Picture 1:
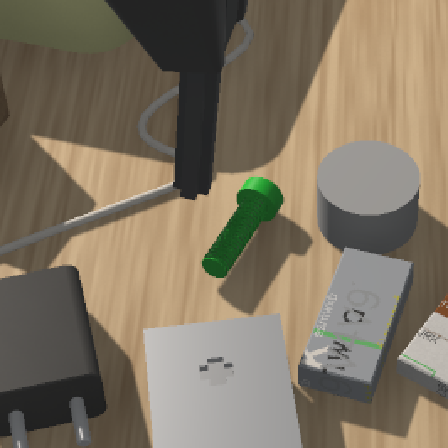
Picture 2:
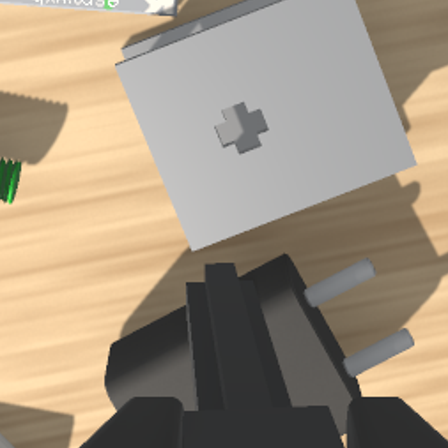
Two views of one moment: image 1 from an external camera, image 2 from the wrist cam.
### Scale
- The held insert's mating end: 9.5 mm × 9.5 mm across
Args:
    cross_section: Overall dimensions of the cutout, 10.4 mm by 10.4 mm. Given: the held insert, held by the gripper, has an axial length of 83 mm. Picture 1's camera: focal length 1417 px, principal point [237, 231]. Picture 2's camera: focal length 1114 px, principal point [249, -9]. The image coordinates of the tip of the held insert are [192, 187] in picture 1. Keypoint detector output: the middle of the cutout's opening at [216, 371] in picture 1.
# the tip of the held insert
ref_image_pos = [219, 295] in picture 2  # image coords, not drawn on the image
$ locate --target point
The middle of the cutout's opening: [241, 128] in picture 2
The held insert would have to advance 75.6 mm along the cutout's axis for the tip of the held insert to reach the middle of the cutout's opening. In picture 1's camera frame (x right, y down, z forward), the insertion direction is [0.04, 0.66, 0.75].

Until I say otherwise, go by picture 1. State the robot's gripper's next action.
Tilt the held insert's rear end 6 degrees left and 5 degrees away from the camera, pivoting on its tip. Roll it 21 degrees counterclockwise, as seen from its rear end. Shift the held insert 2 mm right and 7 mm towards the camera. Then guide it straight in.
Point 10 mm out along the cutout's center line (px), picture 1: [214, 351]
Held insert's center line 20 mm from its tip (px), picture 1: [195, 138]
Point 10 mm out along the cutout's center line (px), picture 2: [243, 141]
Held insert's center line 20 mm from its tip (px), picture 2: [228, 340]
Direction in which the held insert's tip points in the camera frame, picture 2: [-0.08, -0.02, 1.00]
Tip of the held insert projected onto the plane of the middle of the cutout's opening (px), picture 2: [214, 146]
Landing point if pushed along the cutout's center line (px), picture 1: [209, 354]
